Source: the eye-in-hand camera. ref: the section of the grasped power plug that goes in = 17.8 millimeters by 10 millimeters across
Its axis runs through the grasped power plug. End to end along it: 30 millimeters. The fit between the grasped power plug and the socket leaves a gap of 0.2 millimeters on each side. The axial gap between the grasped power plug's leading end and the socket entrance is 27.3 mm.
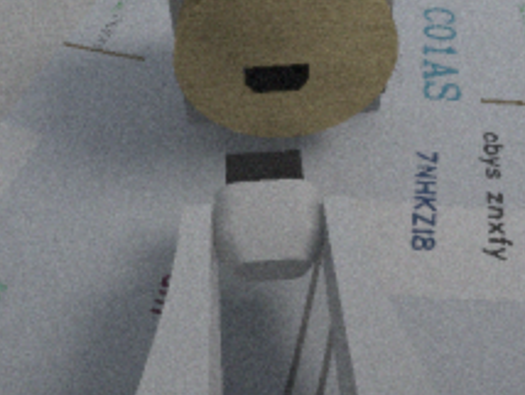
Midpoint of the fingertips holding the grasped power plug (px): (267, 217)
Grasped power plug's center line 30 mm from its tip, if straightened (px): (271, 270)
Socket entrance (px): (276, 79)
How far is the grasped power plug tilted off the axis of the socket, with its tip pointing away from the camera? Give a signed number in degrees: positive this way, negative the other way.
0
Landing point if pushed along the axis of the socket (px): (257, 87)
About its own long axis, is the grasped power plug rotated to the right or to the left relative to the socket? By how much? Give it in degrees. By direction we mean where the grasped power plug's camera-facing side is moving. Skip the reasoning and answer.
0 degrees
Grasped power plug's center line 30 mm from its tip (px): (271, 270)
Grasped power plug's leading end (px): (263, 163)
